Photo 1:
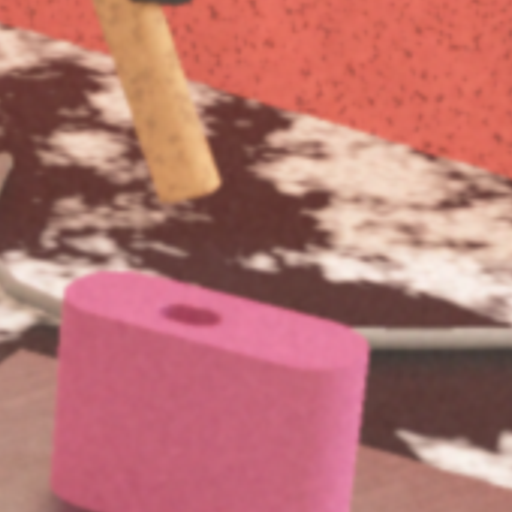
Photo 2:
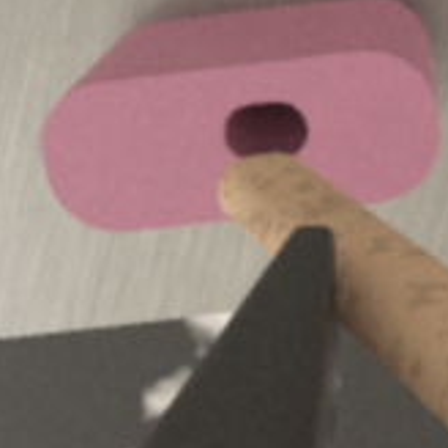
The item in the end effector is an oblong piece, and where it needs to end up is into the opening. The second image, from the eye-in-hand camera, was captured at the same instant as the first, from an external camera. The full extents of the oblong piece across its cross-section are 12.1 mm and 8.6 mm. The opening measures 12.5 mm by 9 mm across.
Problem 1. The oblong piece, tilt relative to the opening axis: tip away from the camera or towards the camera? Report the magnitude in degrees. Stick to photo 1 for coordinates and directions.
Towards, 12°
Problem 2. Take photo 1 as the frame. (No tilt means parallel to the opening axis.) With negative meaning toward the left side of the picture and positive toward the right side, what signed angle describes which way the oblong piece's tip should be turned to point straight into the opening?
-23°
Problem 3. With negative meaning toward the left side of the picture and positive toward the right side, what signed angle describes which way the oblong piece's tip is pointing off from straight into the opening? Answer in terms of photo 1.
+23°
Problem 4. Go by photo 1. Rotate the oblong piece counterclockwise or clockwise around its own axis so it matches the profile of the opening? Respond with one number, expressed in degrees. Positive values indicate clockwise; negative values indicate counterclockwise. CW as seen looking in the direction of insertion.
-7
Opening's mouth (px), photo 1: (189, 314)
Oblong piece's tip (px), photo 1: (190, 195)
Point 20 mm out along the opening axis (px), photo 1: (198, 215)
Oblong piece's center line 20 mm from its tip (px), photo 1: (156, 93)
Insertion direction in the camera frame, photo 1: [-0.05, 0.94, 0.34]
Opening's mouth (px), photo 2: (266, 132)
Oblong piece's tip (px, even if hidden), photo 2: (261, 185)
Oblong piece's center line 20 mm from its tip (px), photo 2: (319, 234)
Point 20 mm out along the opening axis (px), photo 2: (250, 178)
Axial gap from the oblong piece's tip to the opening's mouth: 23.5 mm
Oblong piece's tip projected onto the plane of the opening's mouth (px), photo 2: (278, 130)
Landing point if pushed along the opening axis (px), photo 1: (180, 312)
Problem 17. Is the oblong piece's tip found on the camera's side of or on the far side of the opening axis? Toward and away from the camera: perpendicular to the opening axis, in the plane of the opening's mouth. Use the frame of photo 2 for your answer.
Camera's side
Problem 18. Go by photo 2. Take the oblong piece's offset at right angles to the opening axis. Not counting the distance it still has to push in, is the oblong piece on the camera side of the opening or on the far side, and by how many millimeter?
On the camera side, 1.0 mm.
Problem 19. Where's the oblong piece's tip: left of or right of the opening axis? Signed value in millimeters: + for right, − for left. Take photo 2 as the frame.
+1.6
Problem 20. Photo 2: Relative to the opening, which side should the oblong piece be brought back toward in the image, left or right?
Left
